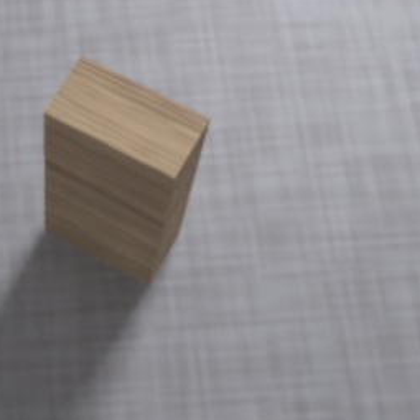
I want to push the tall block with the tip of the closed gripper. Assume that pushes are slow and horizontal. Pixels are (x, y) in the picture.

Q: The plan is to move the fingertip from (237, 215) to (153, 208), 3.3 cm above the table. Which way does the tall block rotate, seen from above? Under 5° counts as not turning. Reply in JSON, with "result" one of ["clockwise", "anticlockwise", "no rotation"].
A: {"result": "no rotation"}
